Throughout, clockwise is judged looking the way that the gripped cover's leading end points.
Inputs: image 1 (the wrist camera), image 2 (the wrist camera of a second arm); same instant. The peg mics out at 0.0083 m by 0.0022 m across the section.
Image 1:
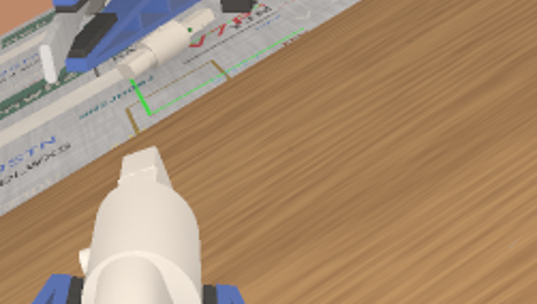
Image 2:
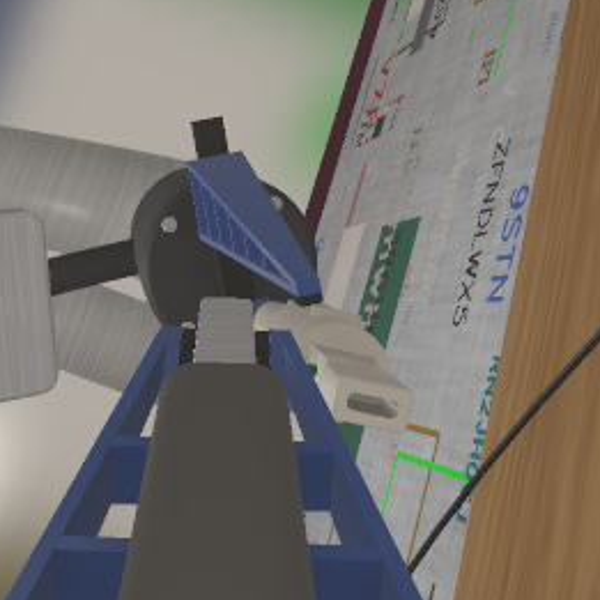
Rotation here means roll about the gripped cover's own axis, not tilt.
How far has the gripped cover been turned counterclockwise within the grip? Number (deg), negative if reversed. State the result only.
24.1
